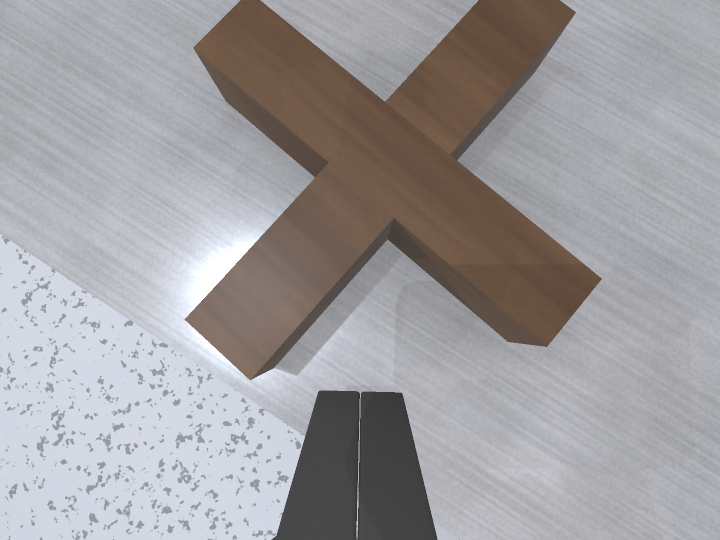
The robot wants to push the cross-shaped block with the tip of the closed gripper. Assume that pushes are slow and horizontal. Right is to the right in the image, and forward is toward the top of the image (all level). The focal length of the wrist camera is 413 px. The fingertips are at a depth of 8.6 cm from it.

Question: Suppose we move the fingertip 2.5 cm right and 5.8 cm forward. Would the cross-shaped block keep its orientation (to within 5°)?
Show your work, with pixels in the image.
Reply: The push goes from [359, 414] to [469, 150].
In the image, it goes mostly up.
The center of mass is at [386, 177]. Projected to the push's height, it's at [387, 170].
The push's line passes right of the center of mass.
Pushing up, right of the center of mass, turns it counterclockwise.
Answer: No.
